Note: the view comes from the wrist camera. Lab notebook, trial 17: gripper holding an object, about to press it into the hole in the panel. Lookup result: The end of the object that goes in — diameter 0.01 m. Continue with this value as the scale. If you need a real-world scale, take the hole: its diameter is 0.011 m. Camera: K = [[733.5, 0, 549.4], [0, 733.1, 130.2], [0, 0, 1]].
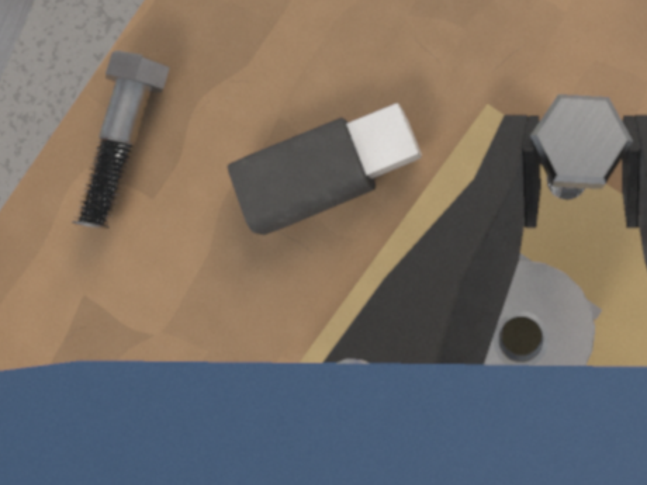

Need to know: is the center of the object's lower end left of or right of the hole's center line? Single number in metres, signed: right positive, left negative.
0.0109
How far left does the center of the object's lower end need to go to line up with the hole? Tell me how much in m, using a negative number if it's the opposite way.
0.0109
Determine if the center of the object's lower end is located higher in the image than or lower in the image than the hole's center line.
Higher
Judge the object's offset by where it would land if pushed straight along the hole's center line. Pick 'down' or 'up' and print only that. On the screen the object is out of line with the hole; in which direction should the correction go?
down
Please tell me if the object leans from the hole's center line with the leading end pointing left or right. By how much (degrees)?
0°
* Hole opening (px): [520, 339]
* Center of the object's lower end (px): [566, 180]
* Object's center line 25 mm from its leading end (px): [572, 163]
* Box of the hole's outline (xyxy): [498, 316, 543, 363]
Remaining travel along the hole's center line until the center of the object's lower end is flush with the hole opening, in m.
Unclear from nearly end-on: roughly 0.0030 to 0.0230 m. A look from the side would settle it.
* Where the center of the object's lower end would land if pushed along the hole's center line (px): [565, 184]
